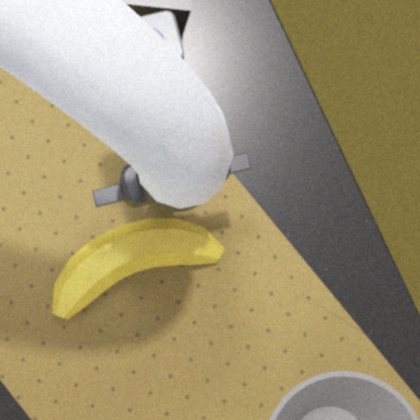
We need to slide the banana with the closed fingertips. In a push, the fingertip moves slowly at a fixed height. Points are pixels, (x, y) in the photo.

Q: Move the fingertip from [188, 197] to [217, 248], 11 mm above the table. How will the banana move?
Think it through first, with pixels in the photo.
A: In the photo, it goes mostly down.
The center of mass is at [130, 257].
The push's line passes right of the center of mass.
Pushing down, right of the center of mass, turns it clockwise.
Answer: It slides, and turns clockwise by about 15° (seen from above).
